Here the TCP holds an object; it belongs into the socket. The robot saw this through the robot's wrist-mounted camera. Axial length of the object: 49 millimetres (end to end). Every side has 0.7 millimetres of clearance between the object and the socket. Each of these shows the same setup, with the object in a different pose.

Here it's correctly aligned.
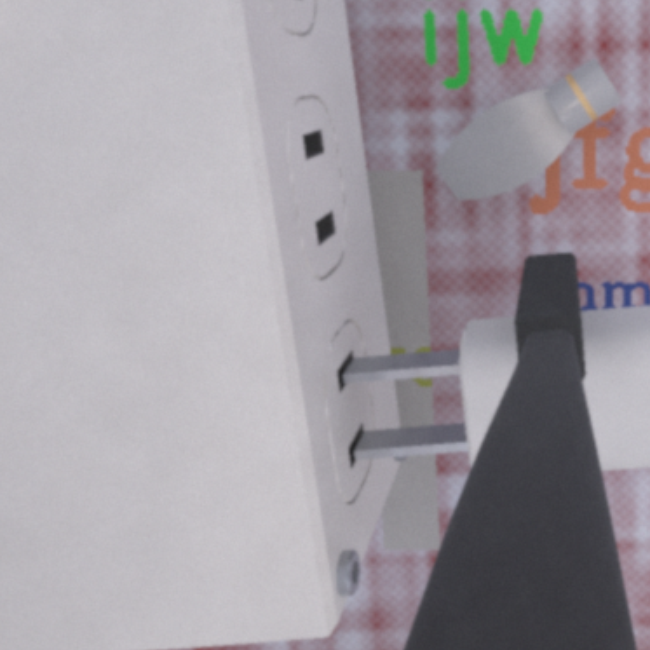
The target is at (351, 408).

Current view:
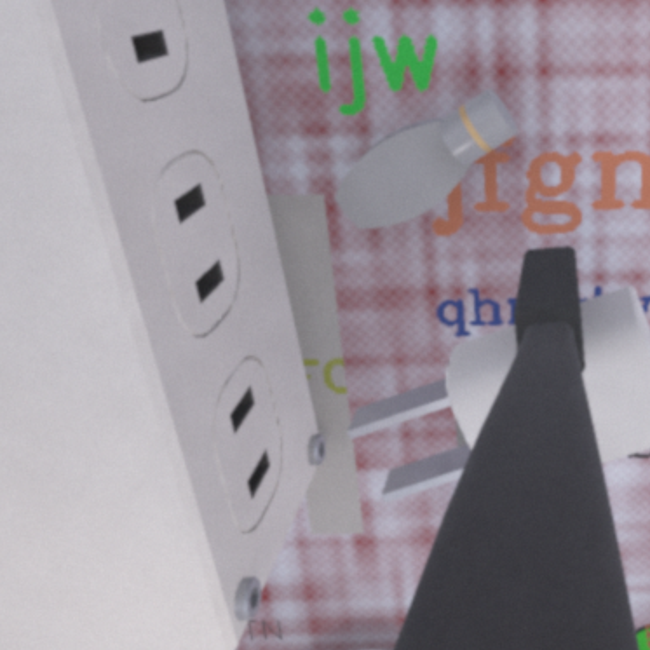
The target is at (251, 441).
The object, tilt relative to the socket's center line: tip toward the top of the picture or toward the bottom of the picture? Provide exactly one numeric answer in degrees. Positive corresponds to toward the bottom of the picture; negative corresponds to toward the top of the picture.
12.7
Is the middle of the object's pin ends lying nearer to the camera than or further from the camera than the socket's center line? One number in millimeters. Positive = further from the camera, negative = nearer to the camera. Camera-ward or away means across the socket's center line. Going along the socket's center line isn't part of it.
-1.5
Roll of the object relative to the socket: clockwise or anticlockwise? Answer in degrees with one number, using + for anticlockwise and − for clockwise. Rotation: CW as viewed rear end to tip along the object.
-1.4
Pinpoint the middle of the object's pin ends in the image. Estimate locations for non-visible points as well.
(369, 455)
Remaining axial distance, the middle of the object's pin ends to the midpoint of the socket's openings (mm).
20.1 mm

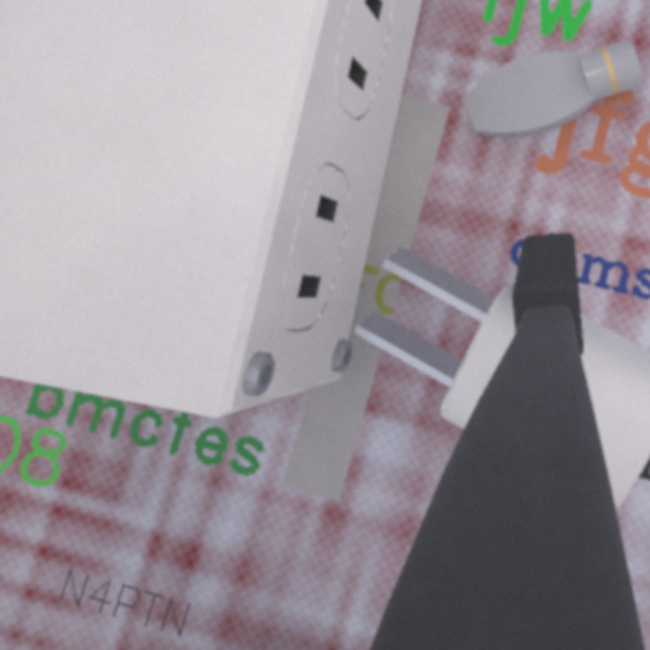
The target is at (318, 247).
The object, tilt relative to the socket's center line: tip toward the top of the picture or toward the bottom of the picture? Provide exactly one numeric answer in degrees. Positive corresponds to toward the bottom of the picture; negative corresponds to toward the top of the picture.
-18.3
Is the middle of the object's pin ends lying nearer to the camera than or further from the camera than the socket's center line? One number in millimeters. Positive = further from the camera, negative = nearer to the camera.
2.2
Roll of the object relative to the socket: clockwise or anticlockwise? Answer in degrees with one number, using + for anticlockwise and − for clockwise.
22.9
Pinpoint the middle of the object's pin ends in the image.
(376, 288)
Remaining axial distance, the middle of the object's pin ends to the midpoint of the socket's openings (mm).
10.1 mm

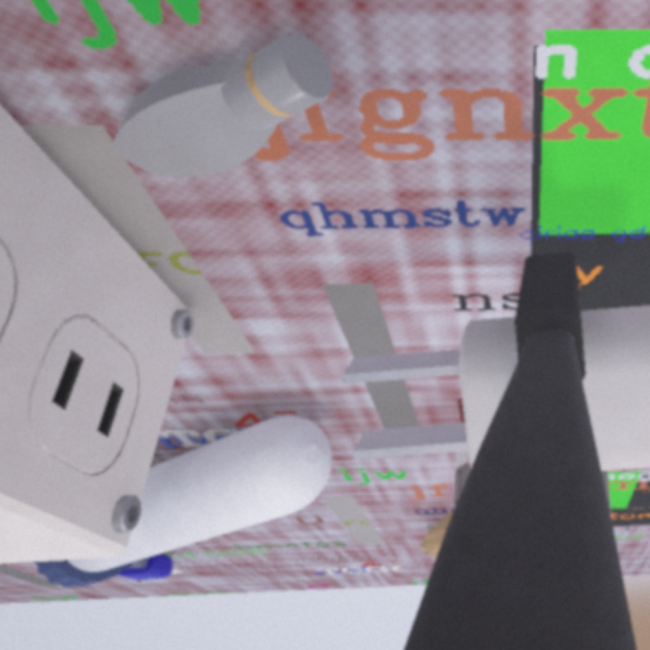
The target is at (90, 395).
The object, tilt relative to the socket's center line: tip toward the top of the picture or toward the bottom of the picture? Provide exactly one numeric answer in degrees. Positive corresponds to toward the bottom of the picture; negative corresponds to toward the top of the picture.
1.4
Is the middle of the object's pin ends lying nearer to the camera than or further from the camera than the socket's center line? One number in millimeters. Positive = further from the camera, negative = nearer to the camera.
-1.9
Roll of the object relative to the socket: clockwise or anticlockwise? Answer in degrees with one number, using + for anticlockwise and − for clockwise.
-42.5
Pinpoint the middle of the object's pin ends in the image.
(352, 408)
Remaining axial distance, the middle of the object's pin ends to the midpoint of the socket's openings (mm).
42.9 mm

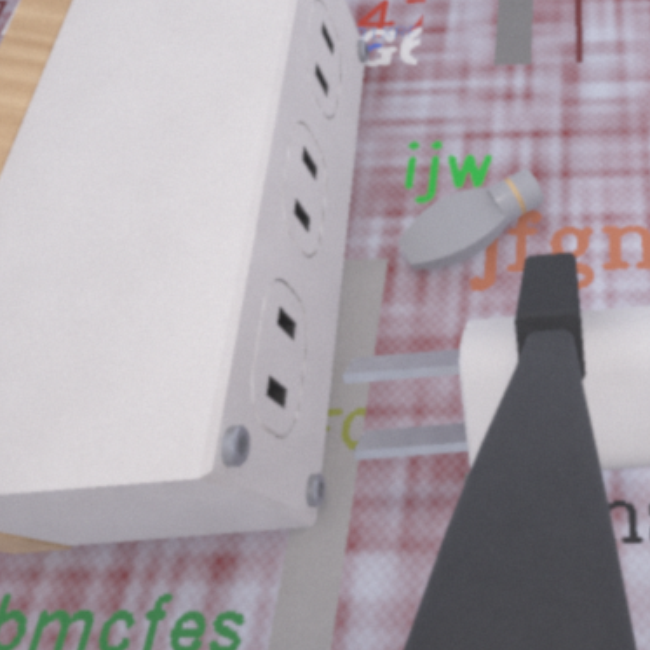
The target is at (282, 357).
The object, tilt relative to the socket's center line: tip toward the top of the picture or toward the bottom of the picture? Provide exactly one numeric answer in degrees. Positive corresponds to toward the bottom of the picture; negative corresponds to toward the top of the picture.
0.0
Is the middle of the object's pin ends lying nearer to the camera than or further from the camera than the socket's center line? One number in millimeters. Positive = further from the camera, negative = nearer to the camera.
-13.9
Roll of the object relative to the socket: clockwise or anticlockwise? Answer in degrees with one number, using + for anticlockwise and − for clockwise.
42.4
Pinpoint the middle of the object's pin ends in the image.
(352, 408)
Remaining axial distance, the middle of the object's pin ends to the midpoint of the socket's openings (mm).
16.9 mm

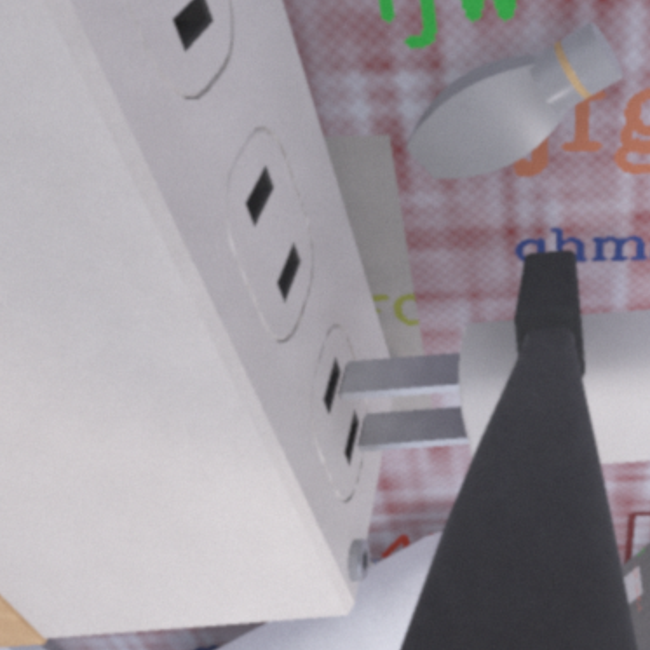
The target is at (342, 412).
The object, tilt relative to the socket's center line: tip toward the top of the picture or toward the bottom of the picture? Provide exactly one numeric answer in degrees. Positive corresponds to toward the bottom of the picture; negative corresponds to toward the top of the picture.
-0.2
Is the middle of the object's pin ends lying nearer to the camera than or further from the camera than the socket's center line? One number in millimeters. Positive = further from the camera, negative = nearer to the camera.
0.3
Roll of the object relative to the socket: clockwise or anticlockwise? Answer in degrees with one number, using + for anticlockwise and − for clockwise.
0.0
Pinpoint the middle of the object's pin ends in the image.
(352, 407)
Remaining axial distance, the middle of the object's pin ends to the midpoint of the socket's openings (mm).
1.5 mm

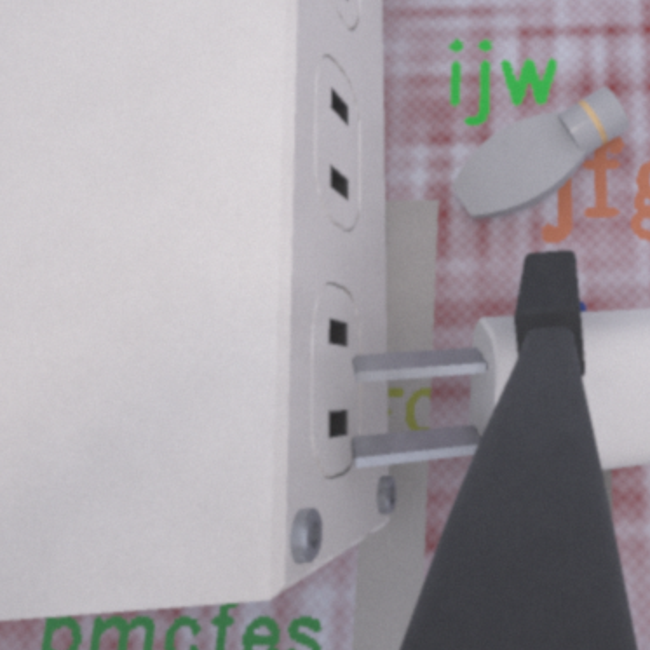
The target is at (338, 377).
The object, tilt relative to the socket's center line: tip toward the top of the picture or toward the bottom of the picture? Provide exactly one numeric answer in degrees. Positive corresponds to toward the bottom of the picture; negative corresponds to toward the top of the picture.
0.1
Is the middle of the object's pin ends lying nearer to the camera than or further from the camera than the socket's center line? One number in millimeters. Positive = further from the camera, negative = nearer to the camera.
0.0
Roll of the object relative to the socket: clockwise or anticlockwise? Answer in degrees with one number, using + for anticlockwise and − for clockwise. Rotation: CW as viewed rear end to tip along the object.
25.6
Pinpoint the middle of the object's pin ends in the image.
(352, 410)
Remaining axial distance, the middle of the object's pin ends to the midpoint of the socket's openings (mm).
2.0 mm

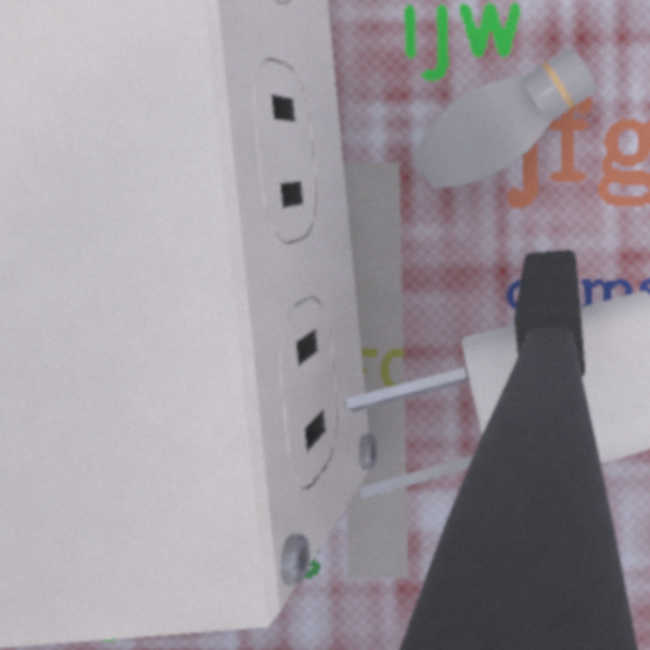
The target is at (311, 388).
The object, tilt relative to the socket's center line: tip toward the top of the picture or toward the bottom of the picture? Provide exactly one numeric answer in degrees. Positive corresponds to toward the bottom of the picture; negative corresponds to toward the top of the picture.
10.5
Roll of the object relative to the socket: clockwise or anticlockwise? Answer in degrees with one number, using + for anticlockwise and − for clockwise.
-22.5
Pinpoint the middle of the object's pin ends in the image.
(355, 449)
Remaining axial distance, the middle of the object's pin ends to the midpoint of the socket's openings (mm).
5.9 mm
